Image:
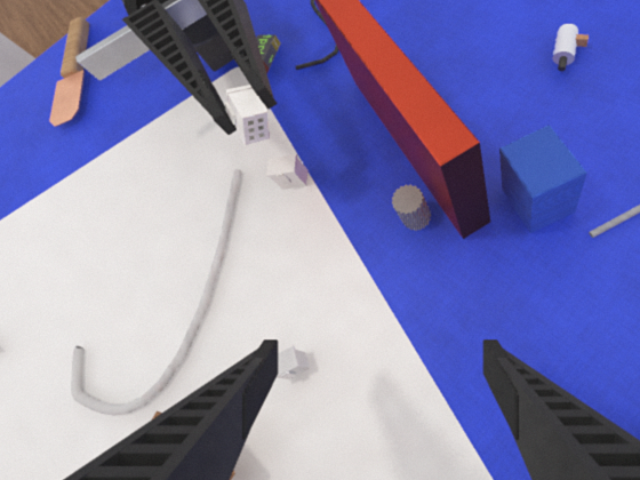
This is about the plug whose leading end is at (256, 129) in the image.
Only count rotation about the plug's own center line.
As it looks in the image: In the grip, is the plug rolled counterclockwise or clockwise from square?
clockwise
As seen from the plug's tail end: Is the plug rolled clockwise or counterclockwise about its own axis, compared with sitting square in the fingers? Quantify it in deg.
counterclockwise, 26°
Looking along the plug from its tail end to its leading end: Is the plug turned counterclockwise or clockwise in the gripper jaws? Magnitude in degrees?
counterclockwise, 26°
